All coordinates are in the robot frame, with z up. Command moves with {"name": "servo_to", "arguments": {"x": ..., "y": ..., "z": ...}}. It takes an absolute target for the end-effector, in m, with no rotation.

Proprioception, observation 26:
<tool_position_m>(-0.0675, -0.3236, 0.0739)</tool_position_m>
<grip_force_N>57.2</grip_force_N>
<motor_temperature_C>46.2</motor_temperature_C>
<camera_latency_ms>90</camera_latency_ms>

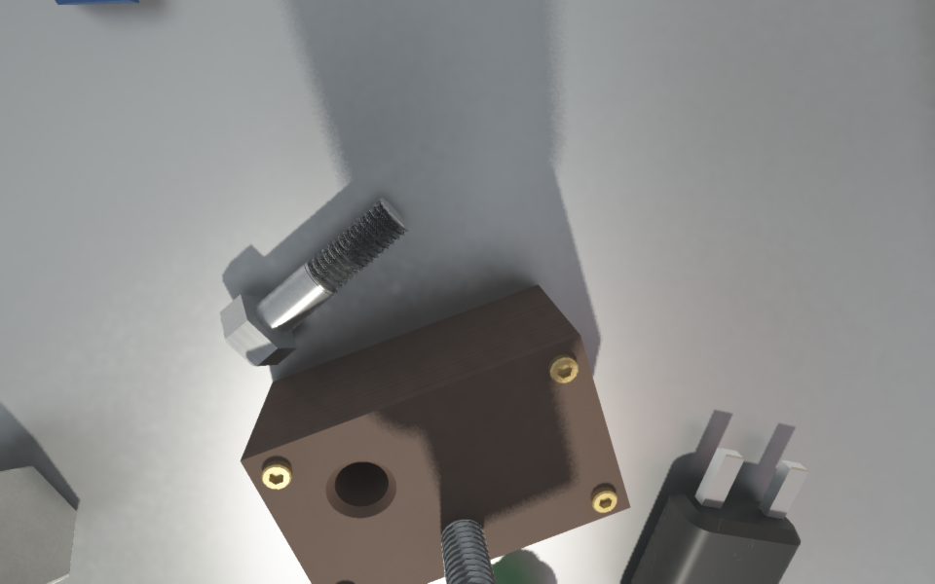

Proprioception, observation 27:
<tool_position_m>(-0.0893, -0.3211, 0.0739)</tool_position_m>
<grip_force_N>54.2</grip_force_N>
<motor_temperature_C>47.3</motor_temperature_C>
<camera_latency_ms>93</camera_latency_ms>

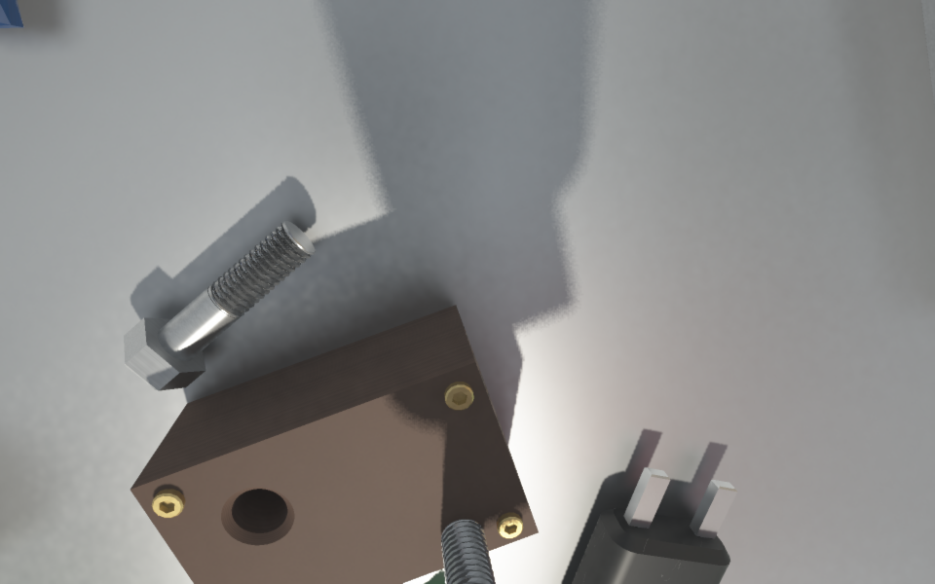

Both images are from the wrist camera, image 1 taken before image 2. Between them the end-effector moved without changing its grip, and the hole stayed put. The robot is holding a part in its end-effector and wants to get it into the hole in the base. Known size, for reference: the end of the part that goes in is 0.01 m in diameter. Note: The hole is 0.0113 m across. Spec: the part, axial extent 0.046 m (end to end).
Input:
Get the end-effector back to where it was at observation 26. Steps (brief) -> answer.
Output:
Now at (-0.0893, -0.3211, 0.0739)
Move by (0.0218, -0.0025, 0.0000)
x: -0.0893 + 0.0218 = -0.0675
y: -0.3211 - 0.0025 = -0.3236
z: 0.0739 + 0.0000 = 0.0739
=> {"name": "servo_to", "arguments": {"x": -0.0675, "y": -0.3236, "z": 0.0739}}
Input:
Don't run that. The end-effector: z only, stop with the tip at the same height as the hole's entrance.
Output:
{"name": "servo_to", "arguments": {"x": -0.0893, "y": -0.3211, "z": 0.0727}}
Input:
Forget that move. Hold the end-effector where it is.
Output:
{"name": "servo_to", "arguments": {"x": -0.0893, "y": -0.3211, "z": 0.0739}}
